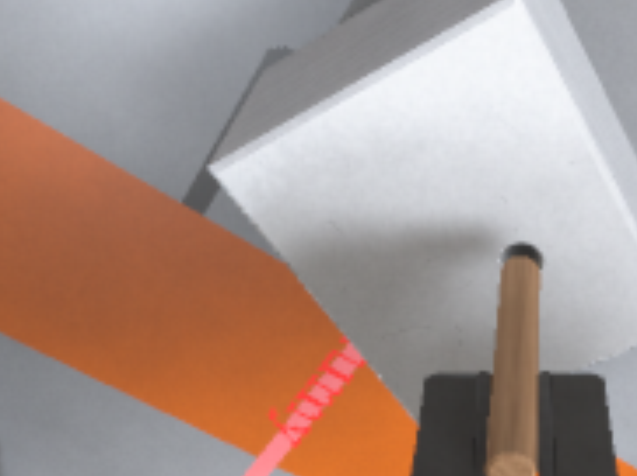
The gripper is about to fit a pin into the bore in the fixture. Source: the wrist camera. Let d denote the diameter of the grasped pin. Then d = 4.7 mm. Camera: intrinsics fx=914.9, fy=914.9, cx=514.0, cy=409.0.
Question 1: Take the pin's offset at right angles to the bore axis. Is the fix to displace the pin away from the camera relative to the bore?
Yes

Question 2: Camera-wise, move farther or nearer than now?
Farther
